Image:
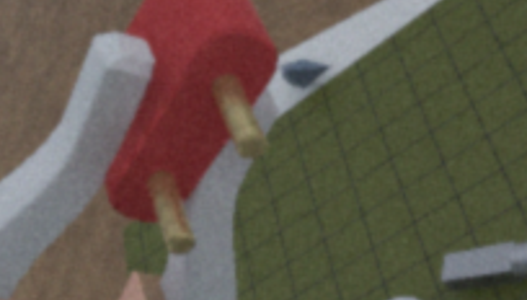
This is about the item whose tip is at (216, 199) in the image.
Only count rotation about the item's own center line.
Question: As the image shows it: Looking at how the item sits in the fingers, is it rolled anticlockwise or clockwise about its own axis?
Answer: Clockwise
